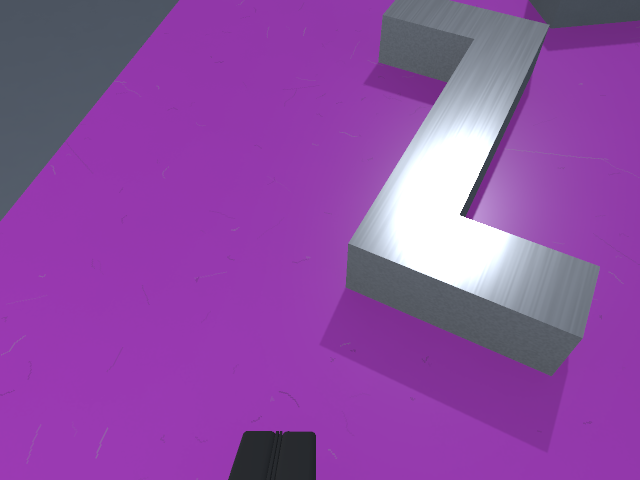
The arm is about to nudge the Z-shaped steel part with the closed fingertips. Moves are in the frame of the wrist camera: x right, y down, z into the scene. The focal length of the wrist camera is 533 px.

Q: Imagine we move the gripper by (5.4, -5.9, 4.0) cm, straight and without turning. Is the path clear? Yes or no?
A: No

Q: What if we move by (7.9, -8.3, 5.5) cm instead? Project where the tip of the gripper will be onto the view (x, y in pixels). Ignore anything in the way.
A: (531, 152)

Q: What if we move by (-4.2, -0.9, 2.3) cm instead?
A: (131, 405)
